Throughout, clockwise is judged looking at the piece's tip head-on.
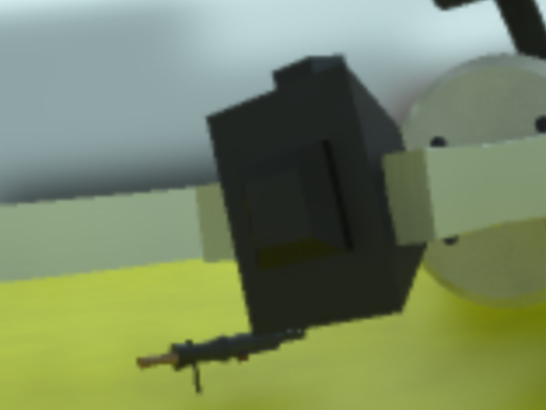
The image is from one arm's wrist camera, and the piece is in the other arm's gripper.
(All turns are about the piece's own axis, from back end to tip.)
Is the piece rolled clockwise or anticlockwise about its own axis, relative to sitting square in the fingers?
anticlockwise
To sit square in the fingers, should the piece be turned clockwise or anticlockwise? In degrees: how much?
clockwise, 6 degrees
